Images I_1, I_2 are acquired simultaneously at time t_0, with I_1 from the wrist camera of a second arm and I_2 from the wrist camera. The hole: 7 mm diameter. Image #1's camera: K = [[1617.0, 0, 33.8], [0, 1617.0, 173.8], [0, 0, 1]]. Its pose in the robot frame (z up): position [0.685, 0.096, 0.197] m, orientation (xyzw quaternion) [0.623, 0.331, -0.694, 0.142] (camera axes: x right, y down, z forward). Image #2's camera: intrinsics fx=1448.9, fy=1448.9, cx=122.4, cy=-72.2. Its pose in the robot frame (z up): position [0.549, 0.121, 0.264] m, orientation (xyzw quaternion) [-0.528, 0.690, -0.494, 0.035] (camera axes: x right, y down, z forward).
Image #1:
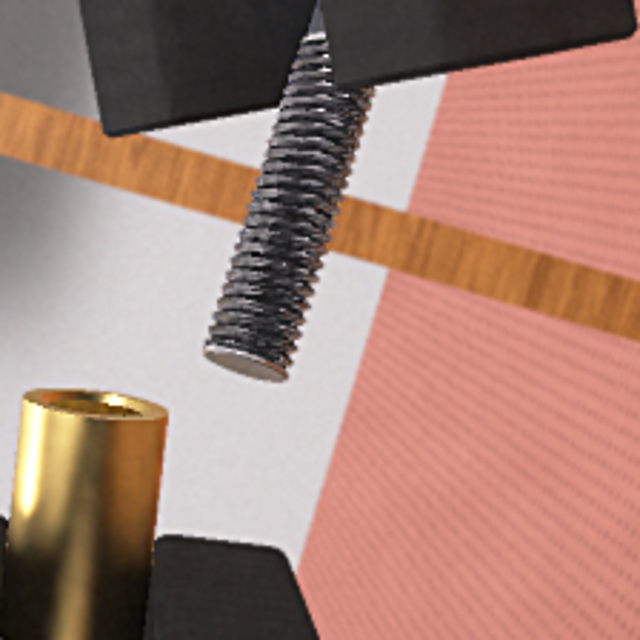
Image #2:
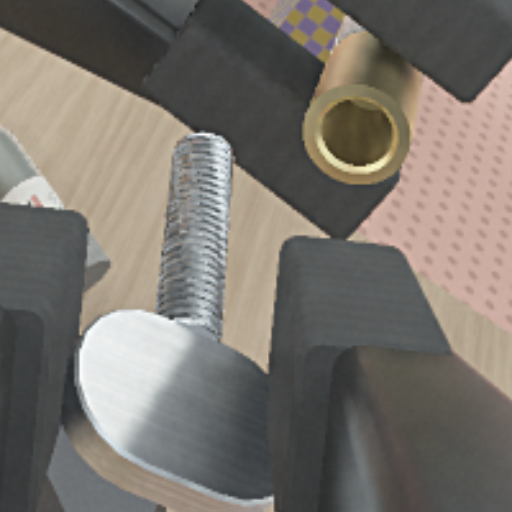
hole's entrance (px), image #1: (95, 403)
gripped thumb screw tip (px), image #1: (244, 367)
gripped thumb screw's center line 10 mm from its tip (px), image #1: (288, 223)
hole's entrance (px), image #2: (356, 134)
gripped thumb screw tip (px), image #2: (203, 153)
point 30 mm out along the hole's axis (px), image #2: (313, 279)
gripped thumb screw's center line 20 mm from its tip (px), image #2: (188, 318)
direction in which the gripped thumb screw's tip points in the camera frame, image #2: [0.11, -0.58, 0.81]
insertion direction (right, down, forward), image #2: [0.26, -0.24, 0.93]
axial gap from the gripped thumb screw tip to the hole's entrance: 5.5 mm
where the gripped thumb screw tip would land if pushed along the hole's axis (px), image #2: (214, 132)
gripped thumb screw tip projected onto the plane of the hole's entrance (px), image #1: (234, 451)

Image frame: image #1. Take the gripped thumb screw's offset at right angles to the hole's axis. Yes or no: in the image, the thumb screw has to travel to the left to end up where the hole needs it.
Yes

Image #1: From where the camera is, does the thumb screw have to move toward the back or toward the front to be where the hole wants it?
back

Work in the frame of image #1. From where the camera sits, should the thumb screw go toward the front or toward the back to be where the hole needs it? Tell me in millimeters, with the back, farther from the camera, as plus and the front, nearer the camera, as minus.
+10.3 mm

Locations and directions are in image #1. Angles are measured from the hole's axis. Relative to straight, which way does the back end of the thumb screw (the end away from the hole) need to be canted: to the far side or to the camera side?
Camera side

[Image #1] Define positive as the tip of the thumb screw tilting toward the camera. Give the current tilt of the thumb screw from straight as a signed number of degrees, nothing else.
20

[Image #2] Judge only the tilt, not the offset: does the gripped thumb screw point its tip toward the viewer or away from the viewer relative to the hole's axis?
toward

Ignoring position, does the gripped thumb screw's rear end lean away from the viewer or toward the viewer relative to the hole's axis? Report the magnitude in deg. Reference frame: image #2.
away, 17°

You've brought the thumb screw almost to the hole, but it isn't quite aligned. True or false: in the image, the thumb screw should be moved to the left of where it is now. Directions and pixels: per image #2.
False
